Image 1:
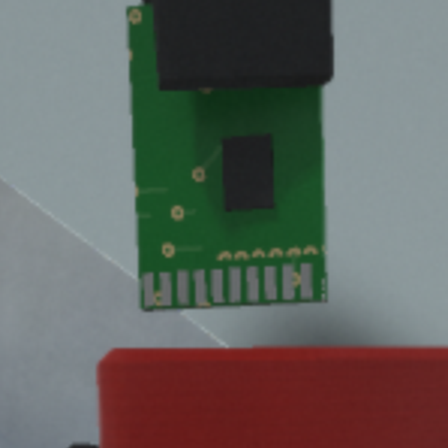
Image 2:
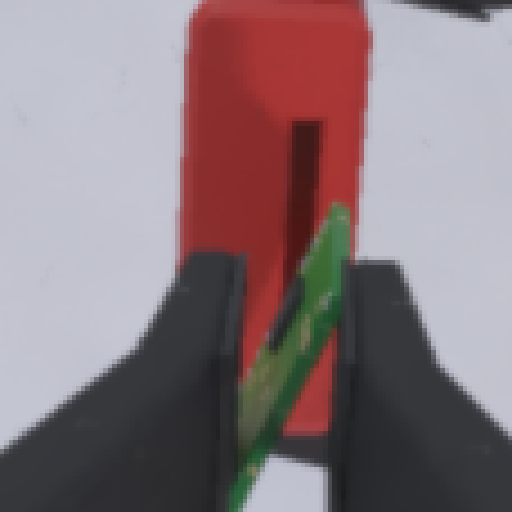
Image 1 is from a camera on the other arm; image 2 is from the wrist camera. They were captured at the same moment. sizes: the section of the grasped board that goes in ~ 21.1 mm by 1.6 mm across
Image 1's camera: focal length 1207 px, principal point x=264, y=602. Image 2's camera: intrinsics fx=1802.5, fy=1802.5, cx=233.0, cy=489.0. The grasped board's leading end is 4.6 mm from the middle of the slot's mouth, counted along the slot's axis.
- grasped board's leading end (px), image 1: x=232, y=306
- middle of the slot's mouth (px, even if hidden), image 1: x=279, y=348
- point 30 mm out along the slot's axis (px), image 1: x=276, y=63
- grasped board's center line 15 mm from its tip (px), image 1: x=228, y=164
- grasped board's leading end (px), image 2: x=291, y=302
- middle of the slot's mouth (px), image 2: x=299, y=238
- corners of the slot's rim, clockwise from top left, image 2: x=292, y=121, x=322, y=123, x=306, y=350, x=278, y=348
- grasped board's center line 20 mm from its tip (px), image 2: x=285, y=366
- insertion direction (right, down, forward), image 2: [0.05, -0.35, 0.93]
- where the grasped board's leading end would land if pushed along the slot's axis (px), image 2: x=292, y=290
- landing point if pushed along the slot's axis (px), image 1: x=233, y=349
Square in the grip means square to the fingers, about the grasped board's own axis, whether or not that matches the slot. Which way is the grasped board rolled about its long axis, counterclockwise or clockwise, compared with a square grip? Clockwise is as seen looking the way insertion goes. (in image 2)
clockwise
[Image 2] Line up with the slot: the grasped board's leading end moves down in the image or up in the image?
up
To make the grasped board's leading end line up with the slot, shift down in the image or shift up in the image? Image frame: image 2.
up
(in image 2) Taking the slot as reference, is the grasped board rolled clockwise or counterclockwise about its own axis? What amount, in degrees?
22° clockwise
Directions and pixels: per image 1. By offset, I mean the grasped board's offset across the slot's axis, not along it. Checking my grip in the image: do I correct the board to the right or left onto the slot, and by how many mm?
Right, 5 mm
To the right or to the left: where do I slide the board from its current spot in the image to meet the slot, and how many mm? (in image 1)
To the right, 5 mm
